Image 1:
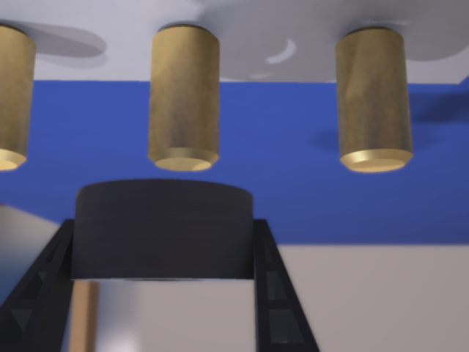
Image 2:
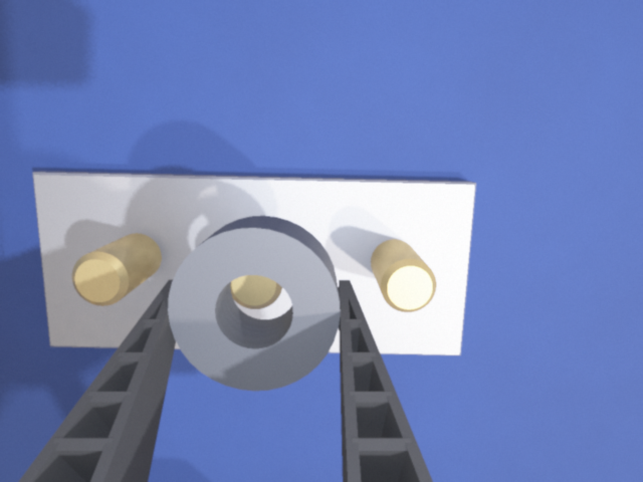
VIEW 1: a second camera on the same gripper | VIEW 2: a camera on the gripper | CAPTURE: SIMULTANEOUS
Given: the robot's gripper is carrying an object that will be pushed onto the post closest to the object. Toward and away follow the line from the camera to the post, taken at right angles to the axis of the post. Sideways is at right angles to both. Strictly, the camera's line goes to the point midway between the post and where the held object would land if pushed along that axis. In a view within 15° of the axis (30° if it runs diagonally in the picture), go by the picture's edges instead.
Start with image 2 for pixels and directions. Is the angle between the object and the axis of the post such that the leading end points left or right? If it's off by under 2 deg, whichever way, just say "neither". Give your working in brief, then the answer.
Leading end at (263, 287)
20 mm back along its center line: (254, 311)
If it were straight, that would be at (254, 311)
The difference has a component of 0.0 px left
At about 3.86 px/mm, that's 0.0 / 3.86 = 0.0 mm
Its tail end leans asin(0.0 / 20) = 0° that way
So: neither

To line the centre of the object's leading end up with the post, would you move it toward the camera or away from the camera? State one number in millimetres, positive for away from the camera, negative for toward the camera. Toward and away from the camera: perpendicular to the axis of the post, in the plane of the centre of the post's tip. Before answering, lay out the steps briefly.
Image 2: leading end at (263, 287), post at (253, 284)
Image 1: leading end at (166, 196), post at (183, 164)
Let g be the gap along the axis, d the offset away from image 2's camera, and s the offset to the right in image 2
s ≈ 3.3 mm
In image 2 it looks -0.3 mm out along the axis: 0.32 g + 0.95 d - 0.03 s = -0.3
In image 1 it looks 8.2 mm out along the axis: 0.97 g - 0.22 d - 0.08 s = 8.2
Solving: g = 8.1 mm, d = -2.9 mm
So: 2.9

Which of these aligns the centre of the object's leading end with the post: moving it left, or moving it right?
Left
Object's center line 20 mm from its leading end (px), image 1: (164, 276)
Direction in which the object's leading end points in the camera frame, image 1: [0.00, -0.98, 0.22]
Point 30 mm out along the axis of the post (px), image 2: (237, 319)
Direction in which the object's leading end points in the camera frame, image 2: [0.00, -0.20, 0.98]
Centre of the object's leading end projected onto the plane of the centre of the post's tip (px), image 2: (267, 280)
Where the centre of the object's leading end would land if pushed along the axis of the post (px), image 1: (167, 165)
